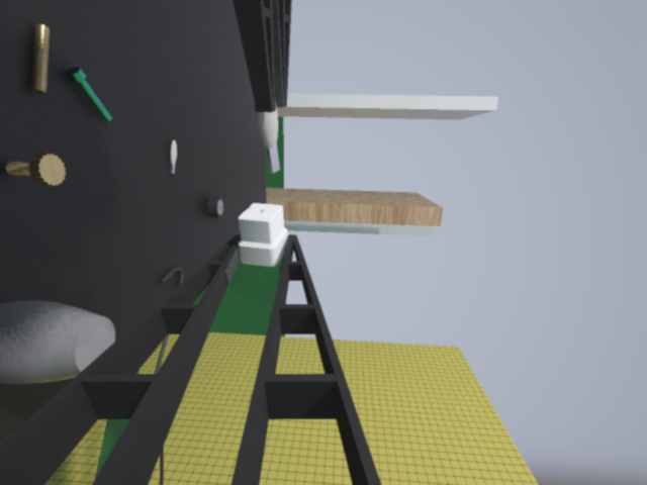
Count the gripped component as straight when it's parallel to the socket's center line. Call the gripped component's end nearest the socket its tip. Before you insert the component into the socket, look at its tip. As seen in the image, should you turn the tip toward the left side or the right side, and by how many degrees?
The left side, 4 degrees
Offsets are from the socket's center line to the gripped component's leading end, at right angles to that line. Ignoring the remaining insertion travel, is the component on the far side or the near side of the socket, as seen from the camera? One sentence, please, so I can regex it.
It is on the near side.
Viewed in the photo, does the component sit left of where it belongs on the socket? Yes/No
No
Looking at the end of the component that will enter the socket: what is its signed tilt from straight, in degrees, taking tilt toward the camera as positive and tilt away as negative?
-5°
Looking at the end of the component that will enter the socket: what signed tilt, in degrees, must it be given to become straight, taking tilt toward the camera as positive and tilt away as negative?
5°
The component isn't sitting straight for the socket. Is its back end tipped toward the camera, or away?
Toward
